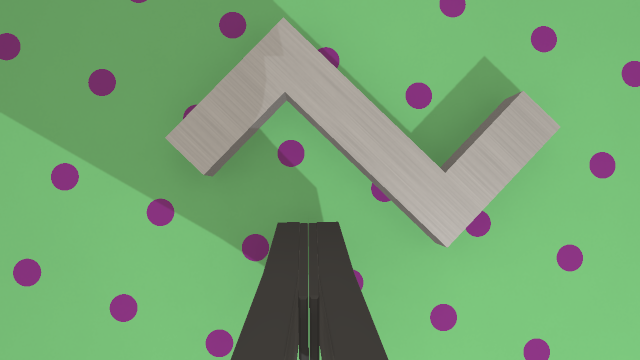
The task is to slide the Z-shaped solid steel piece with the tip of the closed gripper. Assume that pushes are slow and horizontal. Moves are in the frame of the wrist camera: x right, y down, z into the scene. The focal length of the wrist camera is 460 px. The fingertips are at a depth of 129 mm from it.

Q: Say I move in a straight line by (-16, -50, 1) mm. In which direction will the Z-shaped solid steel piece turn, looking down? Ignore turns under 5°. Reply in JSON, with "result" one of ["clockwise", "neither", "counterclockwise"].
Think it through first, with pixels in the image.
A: The push goes from (308, 251) to (253, 72).
In the image, it goes mostly up.
The center of mass is at (362, 135).
The push's line passes left of the center of mass.
Pushing up, left of the center of mass, turns it clockwise.
Answer: {"result": "clockwise"}
